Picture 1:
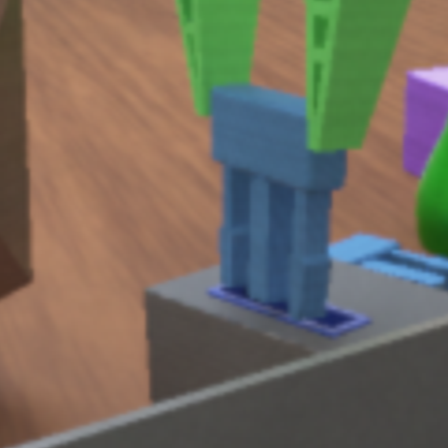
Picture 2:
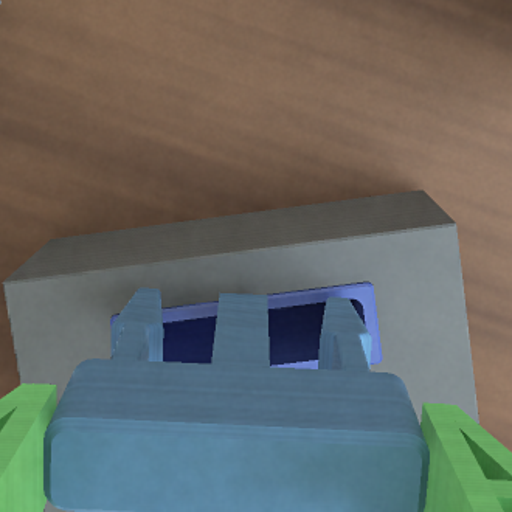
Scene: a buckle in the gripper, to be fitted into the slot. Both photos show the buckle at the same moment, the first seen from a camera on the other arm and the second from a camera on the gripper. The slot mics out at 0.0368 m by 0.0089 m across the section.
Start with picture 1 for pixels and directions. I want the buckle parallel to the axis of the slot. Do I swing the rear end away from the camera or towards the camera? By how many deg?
3° towards

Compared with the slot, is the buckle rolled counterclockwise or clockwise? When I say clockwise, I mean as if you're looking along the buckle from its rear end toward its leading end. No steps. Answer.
clockwise

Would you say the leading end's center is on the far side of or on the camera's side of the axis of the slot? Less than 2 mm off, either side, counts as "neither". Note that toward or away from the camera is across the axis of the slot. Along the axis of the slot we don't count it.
camera's side

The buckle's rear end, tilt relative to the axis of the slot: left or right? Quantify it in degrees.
2° right

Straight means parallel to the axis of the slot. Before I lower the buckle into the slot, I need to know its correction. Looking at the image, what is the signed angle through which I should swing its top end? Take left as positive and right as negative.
2°
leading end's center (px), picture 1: (271,299)
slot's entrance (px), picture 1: (286,303)
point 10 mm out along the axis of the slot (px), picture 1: (286,260)
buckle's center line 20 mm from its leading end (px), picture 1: (274,208)
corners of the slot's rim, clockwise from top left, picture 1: (216,289), (244,280), (360,318), (332,329)
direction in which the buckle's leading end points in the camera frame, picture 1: [-0.01, 0.88, 0.47]
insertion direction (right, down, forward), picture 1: [0.03, 0.86, 0.51]
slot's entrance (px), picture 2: (246,340)
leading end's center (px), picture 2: (242,316)
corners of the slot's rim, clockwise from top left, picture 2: (123,327), (361,297), (369,353), (132,383)
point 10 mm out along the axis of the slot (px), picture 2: (243,365)
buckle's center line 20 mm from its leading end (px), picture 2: (239,376)
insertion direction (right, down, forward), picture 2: [0.02, -0.11, 0.99]
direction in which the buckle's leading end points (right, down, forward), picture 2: [0.00, -0.18, 0.98]
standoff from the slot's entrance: 2 mm
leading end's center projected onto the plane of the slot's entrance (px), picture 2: (242,312)
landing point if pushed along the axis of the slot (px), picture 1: (271,308)
